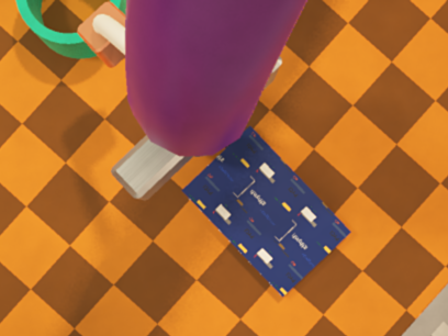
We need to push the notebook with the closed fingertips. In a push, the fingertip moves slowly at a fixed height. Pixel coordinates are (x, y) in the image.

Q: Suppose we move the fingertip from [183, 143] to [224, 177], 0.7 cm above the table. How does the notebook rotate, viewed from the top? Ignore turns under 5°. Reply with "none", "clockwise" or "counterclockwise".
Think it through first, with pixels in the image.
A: In the image, it goes mostly right.
The center of mass is at [265, 211].
The push's line passes through the center of mass.
Pushing right, through the center of mass, slides it with almost no turn.
Answer: none
